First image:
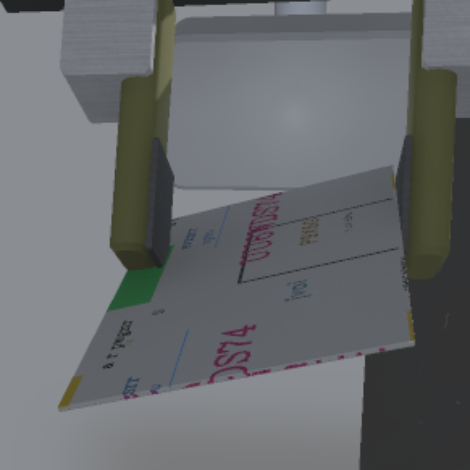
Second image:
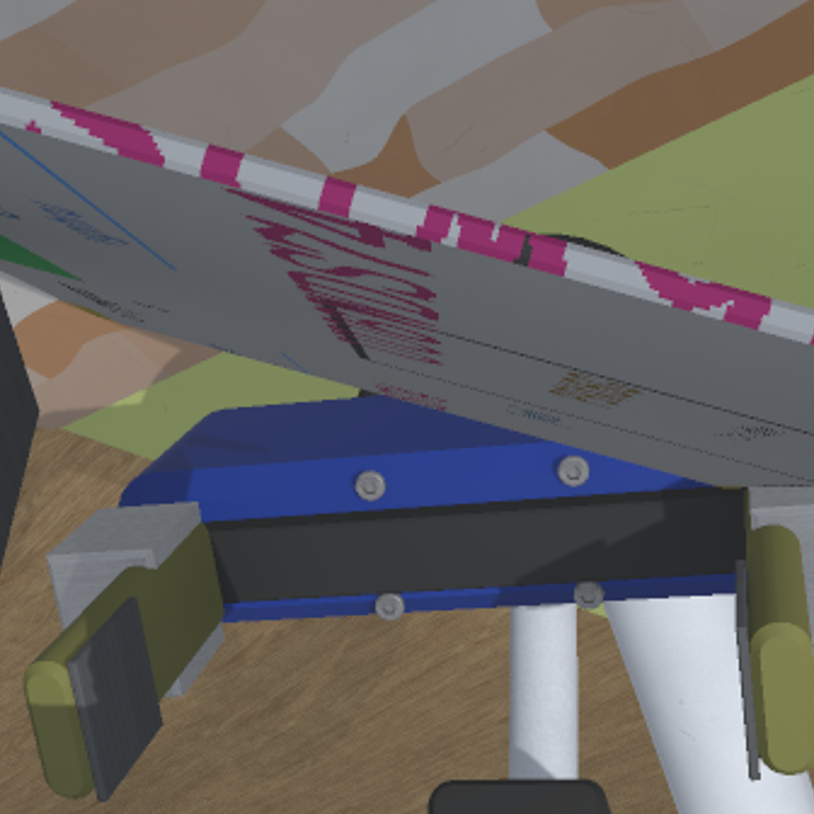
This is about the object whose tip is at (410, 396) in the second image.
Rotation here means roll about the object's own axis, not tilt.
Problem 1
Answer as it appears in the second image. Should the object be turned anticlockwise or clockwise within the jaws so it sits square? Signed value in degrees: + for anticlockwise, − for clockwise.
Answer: 14
